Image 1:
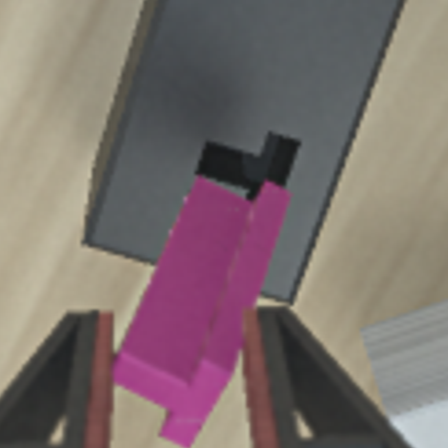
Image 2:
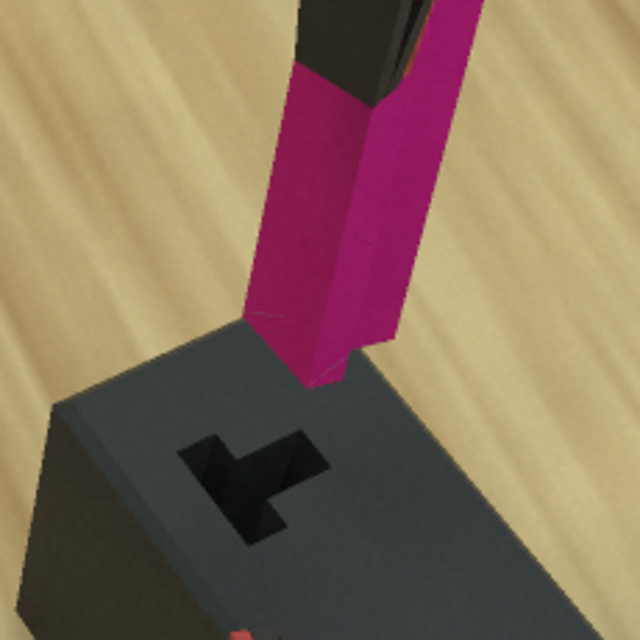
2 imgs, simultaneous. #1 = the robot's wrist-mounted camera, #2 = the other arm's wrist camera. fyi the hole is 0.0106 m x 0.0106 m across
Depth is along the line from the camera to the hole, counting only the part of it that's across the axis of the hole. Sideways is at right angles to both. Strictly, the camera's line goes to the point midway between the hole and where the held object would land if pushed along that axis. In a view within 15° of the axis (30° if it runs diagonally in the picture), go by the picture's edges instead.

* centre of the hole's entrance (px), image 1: [243, 169]
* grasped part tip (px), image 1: [232, 206]
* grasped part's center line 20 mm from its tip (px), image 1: [195, 301]
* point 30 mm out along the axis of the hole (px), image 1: [258, 253]
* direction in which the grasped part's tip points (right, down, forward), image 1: [0.22, -0.51, 0.83]
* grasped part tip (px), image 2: [327, 342]
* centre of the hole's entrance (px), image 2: [264, 473]
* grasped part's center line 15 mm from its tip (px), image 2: [368, 172]
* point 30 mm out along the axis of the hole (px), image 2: [344, 236]
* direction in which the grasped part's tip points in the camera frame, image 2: [-0.04, 0.72, 0.70]
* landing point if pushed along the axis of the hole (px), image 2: [285, 463]
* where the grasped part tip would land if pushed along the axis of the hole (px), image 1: [226, 164]
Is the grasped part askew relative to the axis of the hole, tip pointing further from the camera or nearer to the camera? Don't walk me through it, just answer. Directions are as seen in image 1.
nearer
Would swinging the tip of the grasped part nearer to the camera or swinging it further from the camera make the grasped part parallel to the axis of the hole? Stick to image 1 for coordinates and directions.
further
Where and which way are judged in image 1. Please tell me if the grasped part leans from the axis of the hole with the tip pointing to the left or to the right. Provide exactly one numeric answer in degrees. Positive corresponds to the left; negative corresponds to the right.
-14
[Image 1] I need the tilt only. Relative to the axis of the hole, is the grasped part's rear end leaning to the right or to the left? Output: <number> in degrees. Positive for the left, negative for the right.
14
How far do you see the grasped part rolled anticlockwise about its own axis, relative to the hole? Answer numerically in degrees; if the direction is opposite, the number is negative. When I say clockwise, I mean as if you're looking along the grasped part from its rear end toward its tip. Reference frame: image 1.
-7
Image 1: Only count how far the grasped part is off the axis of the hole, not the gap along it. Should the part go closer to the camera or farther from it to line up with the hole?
Farther
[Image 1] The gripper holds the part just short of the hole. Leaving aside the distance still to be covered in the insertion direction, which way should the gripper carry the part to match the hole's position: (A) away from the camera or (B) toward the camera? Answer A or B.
A
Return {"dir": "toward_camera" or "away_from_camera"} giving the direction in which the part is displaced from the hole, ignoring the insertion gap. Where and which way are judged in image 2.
{"dir": "away_from_camera"}
